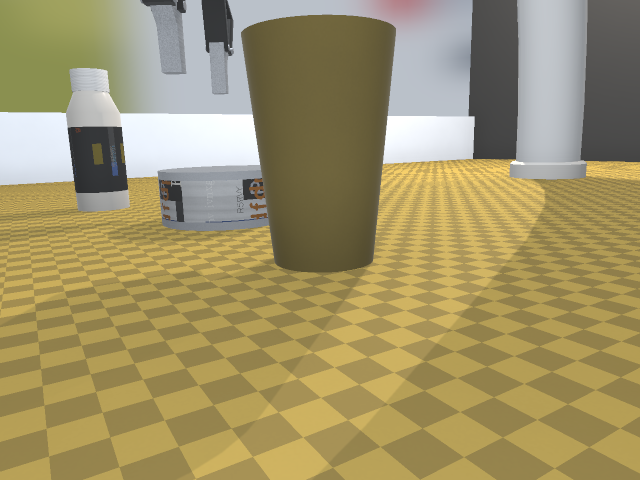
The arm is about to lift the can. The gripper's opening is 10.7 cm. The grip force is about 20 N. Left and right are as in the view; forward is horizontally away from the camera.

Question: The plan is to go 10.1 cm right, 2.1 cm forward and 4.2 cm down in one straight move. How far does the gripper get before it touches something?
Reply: All the way
